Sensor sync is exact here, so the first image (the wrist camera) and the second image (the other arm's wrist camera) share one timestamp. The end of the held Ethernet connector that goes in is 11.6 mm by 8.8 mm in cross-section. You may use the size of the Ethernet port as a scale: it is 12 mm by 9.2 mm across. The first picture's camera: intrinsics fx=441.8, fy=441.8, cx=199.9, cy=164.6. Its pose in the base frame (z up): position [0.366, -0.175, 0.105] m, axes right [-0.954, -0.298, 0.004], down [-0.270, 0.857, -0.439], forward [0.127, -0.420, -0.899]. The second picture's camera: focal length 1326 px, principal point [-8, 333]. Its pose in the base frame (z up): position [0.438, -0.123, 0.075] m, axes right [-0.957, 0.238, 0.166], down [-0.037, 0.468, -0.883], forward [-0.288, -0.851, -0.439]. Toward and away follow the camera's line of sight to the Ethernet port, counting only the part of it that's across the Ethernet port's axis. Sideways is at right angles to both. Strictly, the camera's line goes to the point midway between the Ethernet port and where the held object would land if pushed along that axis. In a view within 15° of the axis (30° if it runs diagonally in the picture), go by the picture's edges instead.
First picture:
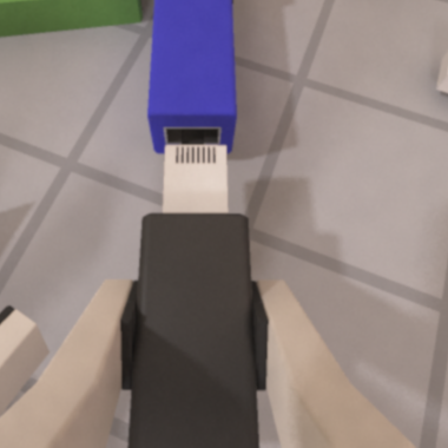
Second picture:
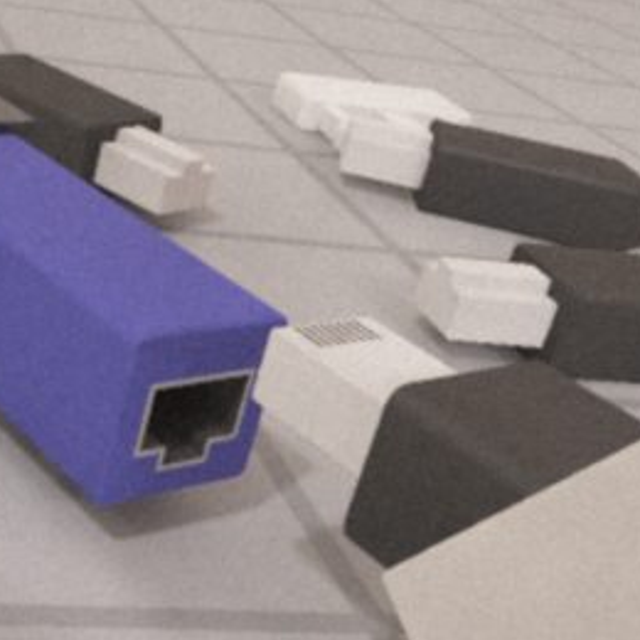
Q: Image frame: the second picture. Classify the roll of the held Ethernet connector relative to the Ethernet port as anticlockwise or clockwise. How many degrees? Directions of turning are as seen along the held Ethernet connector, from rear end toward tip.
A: 0 degrees

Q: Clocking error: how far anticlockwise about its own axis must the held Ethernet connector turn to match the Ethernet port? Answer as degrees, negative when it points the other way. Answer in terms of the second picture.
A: 0

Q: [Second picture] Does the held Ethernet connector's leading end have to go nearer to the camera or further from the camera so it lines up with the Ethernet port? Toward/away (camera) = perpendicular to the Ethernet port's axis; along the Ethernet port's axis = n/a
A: Further
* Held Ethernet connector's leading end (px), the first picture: [195, 152]
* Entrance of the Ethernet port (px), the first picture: [192, 136]
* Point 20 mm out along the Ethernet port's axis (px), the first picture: [191, 217]
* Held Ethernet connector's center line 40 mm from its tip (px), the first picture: [194, 376]
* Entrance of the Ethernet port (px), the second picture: [195, 412]
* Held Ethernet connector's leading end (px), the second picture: [309, 355]
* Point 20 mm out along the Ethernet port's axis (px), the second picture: [340, 529]
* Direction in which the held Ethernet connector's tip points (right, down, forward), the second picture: [-0.51, -0.46, 0.73]
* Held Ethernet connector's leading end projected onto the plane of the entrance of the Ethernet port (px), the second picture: [231, 302]
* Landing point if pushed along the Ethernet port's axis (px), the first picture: [196, 107]
